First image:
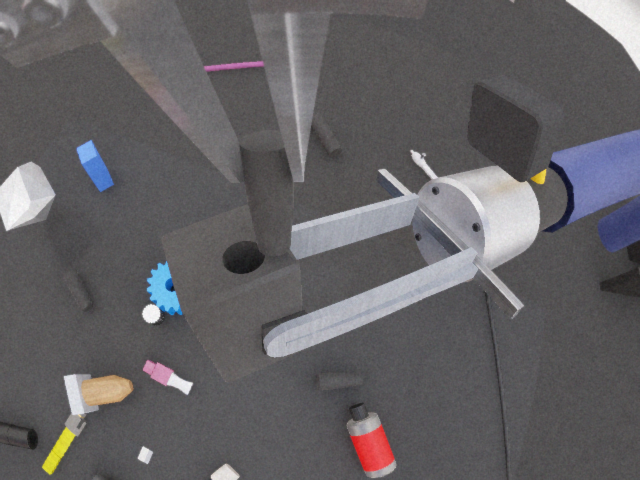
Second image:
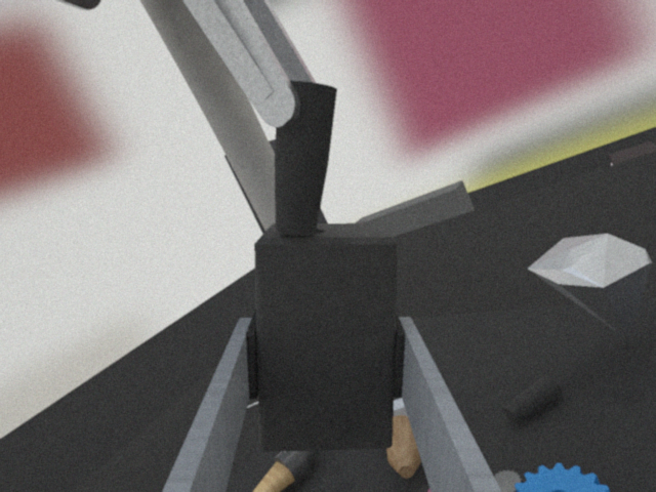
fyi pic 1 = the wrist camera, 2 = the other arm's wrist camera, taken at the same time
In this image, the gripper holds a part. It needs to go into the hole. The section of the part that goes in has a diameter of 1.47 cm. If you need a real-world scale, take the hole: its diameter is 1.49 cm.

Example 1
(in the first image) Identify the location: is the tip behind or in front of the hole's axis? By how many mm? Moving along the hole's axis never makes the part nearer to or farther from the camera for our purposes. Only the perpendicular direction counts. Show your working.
The first image: tip at (274, 245), hole at (243, 256)
The second image: tip at (295, 231), hole at (301, 231)
Let g be the gap along the axis, d the offset away from the first image's camera, and s the offset to the right in the first image
s ≈ 11.2 mm
In the first image it looks 1.3 mm out along the axis: 0.67 g + 0.74 d - 0.05 s = 1.3
In the second image it looks 0.0 mm out along the axis: 0.99 g - 0.03 d - 0.11 s = 0.0
Solving: g = 1.3 mm, d = 1.3 mm
Answer: behind, 1.3 mm

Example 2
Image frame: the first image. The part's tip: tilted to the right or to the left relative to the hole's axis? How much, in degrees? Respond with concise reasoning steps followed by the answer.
Tip at (274, 245)
30 mm back along its center line: (268, 167)
If it were straight, that would be at (265, 173)
The difference has a component of 5.0 px to the right
At about 3.46 px/mm, that's 5.0 / 3.46 = 1.4 mm
Its tail end leans asin(1.4 / 30) = 3° that way, so its tip points to the left
Answer: left, 3°

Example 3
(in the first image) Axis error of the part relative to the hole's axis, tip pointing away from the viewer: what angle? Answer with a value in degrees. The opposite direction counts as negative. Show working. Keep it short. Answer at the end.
Tip at (274, 245)
30 mm back along its center line: (268, 167)
If it were straight, that would be at (265, 173)
The difference has a component of 6.4 px away from the viewer
At about 1.96 px/mm, that's 6.4 / 1.96 = 3.3 mm
Its tail end leans asin(3.3 / 30) = 6° that way, so its tip points toward the viewer
Answer: -6
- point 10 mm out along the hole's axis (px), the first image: (238, 236)
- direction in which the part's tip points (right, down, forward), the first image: [-0.02, 0.77, 0.63]
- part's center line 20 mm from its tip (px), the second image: (301, 159)
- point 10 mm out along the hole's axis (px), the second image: (301, 198)
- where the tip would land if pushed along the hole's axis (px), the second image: (295, 235)
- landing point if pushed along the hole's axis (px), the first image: (274, 247)

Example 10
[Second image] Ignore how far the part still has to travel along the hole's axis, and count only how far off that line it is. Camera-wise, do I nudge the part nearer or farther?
farther

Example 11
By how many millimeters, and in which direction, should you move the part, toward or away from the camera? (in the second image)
11.1 mm away from the camera
